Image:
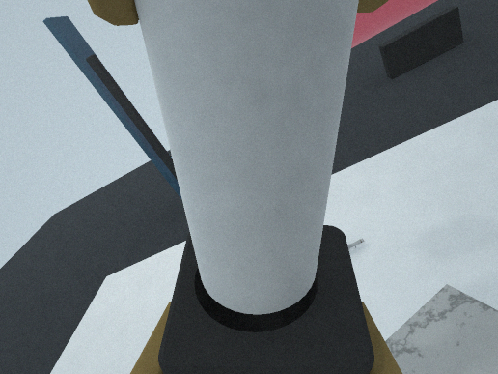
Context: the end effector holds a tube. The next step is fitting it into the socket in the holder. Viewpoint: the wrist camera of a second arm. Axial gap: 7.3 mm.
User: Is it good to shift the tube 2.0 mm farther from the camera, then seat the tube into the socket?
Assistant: Yes. It's already straight, so go ahead.
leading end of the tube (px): (258, 263)
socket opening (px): (256, 275)
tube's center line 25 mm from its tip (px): (255, 180)
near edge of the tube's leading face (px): (260, 314)
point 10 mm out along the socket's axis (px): (255, 250)
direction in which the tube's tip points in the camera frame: [0.01, 0.72, 0.70]
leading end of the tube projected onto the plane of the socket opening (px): (258, 281)
